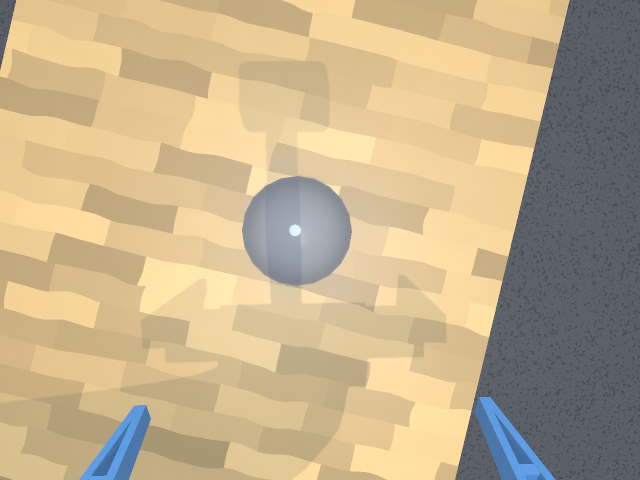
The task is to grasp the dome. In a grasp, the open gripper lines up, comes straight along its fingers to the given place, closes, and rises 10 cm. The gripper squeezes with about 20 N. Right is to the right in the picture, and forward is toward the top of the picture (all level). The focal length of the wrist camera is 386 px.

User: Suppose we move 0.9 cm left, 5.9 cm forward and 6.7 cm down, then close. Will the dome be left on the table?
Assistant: Yes

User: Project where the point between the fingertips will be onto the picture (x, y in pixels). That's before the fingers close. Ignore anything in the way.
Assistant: [293, 215]
